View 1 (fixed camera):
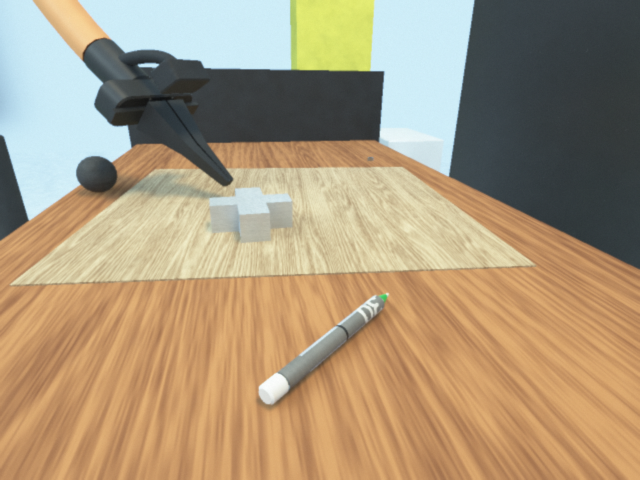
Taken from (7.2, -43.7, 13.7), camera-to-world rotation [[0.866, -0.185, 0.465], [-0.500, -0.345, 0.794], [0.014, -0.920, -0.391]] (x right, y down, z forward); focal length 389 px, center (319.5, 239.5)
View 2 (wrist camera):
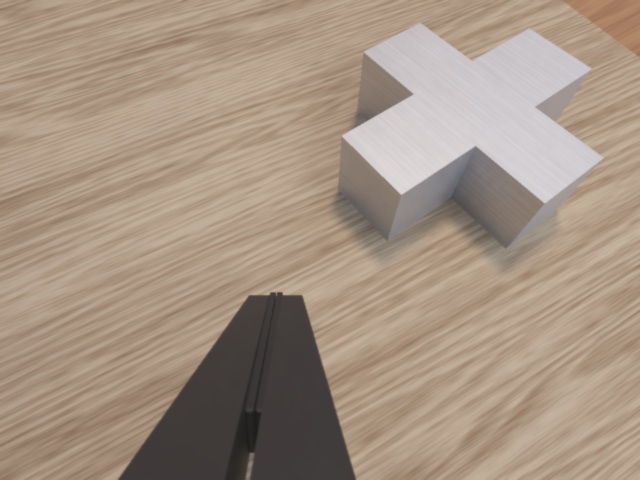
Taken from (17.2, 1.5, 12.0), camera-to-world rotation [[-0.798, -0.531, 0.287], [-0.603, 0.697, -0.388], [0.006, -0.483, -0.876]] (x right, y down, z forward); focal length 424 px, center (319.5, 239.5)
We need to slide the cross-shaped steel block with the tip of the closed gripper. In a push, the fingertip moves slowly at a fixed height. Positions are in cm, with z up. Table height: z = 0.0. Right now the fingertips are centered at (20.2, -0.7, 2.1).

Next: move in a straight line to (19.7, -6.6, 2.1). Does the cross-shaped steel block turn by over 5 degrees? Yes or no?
No

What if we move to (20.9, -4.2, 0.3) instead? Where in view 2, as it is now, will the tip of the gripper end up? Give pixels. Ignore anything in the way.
(332, 231)
